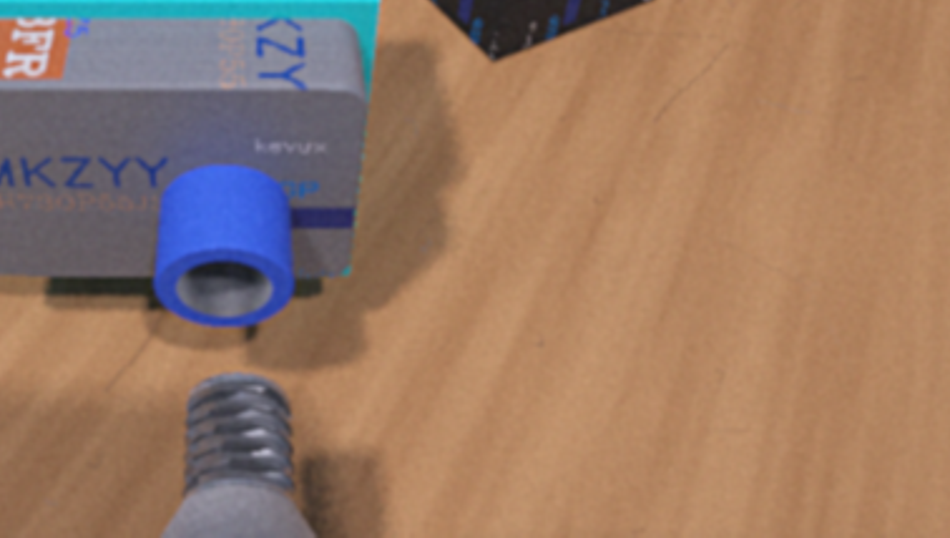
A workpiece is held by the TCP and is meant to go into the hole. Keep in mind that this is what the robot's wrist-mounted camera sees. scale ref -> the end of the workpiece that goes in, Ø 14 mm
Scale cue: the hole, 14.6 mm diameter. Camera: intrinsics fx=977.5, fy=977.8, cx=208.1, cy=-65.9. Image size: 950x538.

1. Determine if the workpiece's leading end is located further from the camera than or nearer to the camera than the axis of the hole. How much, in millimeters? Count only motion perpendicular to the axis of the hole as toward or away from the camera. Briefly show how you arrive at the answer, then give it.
Leading end at [238, 398], hole at [224, 289]
Gap along the axis ≈ 20.4 mm
Pushed straight in, it lands at [238, 264]
Its miss has a component of 25.4 px nearer to the camera
Scale that way ≈ 3.98 px/mm
Offset = 25.4 / 3.98 = 6.4 mm
Final answer: Nearer, 6.4 mm
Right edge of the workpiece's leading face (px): [290, 399]
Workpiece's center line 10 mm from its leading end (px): [238, 477]
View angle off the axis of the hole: 56°
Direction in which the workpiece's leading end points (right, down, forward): [0.02, -0.59, 0.80]
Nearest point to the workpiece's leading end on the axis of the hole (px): [222, 422]
